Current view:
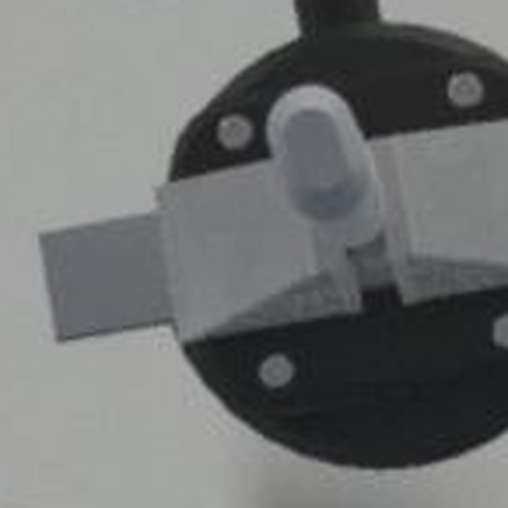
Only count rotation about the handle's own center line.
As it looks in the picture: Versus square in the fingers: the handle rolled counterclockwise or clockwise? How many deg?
Counterclockwise, 7°
